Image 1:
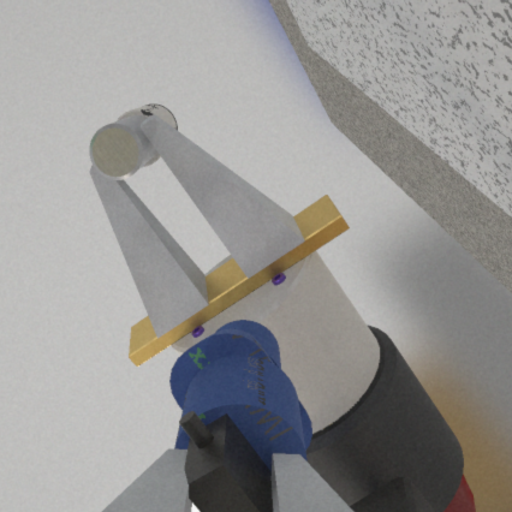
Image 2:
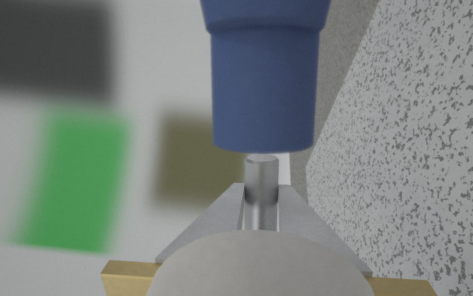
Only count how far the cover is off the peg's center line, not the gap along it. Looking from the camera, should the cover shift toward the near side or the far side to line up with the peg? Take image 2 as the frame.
Far side
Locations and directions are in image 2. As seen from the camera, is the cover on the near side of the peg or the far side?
near
